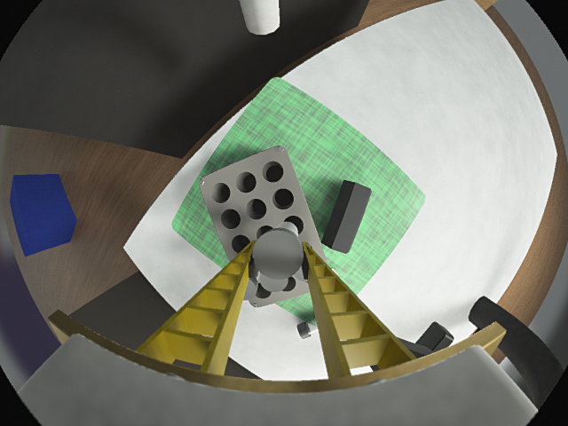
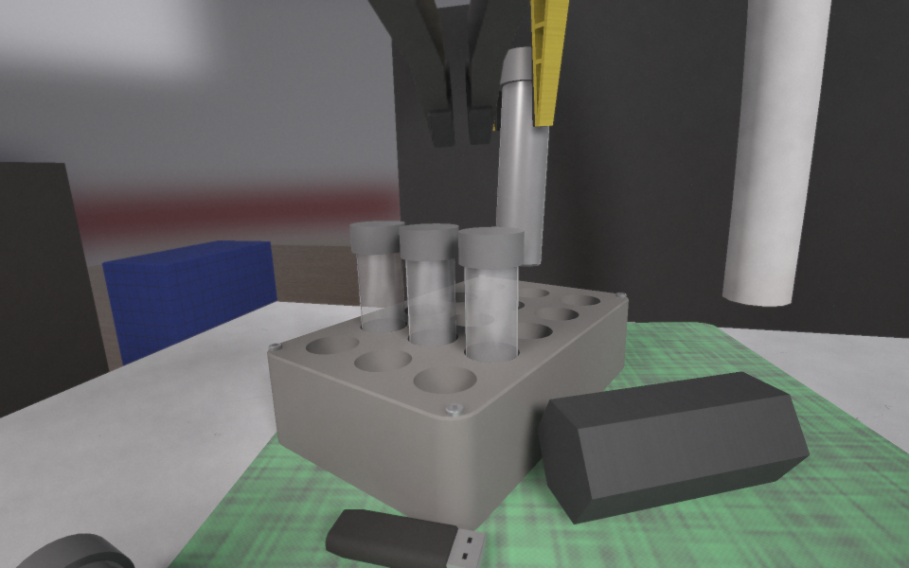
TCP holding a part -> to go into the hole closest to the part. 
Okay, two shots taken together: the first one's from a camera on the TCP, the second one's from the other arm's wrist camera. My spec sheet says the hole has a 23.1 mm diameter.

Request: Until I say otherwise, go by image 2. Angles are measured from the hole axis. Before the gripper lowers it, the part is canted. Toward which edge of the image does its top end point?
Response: Right
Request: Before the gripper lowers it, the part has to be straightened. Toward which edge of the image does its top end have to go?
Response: Left
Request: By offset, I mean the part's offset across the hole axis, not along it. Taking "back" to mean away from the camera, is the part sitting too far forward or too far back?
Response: too far back
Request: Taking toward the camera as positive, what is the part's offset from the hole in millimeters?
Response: -5.0 mm
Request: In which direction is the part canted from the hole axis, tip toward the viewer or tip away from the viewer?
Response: toward
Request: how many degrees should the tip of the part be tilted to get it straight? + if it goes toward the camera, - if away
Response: -6°
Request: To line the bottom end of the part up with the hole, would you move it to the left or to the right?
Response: right
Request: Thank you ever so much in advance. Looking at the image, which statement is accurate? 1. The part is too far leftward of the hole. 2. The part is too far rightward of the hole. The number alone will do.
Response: 1
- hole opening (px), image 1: (293, 226)
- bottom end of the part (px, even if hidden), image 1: (286, 232)
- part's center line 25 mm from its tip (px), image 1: (285, 236)
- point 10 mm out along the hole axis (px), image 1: (293, 227)
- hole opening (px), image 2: (527, 330)
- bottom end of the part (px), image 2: (517, 264)
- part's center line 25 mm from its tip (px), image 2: (520, 209)
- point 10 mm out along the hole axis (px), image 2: (527, 310)
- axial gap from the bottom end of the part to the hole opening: 30.7 mm
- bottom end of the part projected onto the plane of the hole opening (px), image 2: (516, 326)
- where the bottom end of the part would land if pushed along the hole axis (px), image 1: (286, 226)
